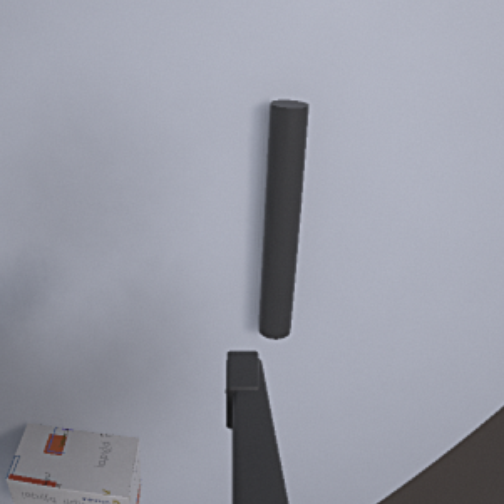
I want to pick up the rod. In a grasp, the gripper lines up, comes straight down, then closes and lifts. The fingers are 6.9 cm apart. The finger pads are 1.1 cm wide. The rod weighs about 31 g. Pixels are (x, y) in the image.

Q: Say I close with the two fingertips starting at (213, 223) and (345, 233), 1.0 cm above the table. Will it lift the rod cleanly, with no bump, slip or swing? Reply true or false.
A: true
